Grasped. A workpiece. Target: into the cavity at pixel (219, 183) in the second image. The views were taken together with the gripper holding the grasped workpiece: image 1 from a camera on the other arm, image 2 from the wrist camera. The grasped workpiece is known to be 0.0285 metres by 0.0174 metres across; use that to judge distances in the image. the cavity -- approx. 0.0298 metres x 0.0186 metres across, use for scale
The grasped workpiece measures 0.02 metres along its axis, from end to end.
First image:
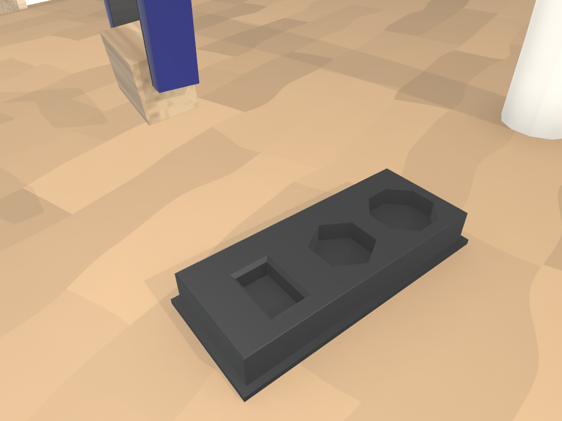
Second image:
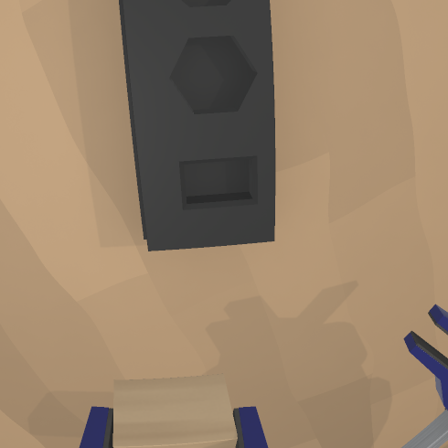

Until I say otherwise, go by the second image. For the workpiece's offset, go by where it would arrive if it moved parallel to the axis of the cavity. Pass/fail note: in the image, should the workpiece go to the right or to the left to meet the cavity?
To the right
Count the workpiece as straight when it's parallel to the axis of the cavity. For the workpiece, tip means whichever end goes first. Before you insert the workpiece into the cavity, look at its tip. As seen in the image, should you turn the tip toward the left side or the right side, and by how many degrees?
The right side, 4 degrees
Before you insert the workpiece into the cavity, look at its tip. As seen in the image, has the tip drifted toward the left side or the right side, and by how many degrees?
The left side, 4 degrees
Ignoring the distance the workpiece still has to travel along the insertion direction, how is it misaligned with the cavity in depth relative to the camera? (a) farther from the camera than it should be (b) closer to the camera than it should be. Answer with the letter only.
a
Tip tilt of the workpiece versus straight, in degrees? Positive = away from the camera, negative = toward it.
-7°
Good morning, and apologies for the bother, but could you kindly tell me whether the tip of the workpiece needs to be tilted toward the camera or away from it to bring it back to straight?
Away
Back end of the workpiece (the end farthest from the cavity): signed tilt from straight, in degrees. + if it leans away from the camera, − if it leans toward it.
7°
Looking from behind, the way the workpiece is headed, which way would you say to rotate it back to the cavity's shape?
Counterclockwise.
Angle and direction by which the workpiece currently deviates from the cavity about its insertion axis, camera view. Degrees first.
5° clockwise
